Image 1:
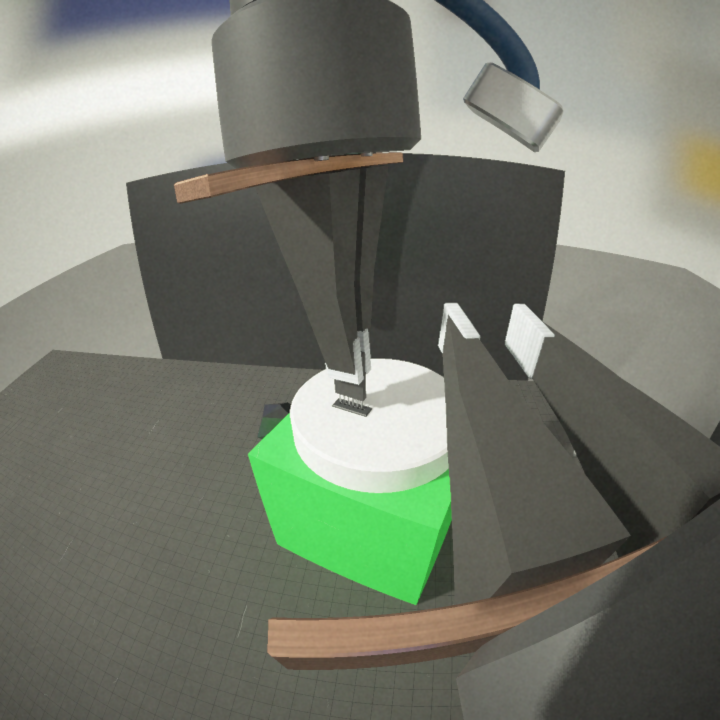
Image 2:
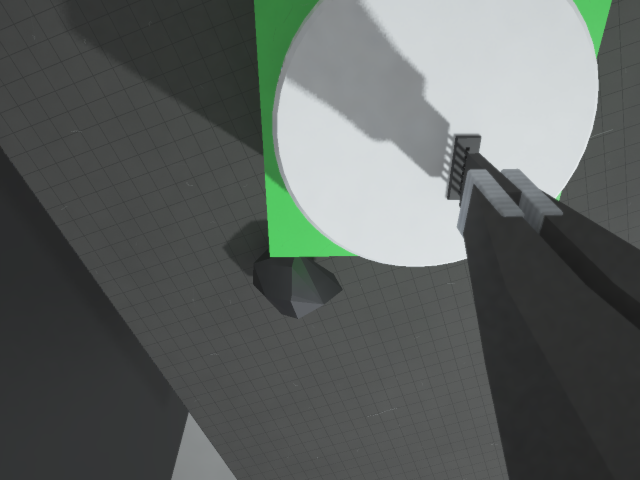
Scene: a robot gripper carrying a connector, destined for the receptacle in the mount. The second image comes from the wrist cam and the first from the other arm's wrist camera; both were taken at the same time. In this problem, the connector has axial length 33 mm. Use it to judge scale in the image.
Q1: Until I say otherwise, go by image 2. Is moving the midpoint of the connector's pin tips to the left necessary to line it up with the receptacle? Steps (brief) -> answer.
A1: Leading end at [461, 172], receptacle at [464, 169]
Gap along the axis ≈ 0.2 mm
Pushed straight in, it lands at [461, 172]
Its miss has a component of 2.4 px to the left
Scale that way ≈ 3.32 px/mm
Offset = 2.4 / 3.32 = 0.7 mm
Final answer: No
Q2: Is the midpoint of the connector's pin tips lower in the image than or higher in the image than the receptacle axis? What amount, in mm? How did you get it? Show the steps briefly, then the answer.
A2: Leading end at [461, 172], receptacle at [464, 169]
Gap along the axis ≈ 0.2 mm
Pushed straight in, it lands at [461, 172]
Its miss has a component of 2.6 px toward the bottom of the picture
Scale that way ≈ 3.19 px/mm
Offset = 2.6 / 3.19 = 0.8 mm
Final answer: 0.8 mm lower
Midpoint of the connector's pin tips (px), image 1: [351, 404]
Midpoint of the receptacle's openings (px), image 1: [351, 406]
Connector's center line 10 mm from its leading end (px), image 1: [350, 389]
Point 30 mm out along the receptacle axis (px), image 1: [350, 355]
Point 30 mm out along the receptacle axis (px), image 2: [499, 214]
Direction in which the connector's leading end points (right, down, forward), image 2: [-0.07, -0.49, 0.87]
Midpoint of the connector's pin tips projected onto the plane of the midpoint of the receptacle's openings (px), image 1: [351, 404]
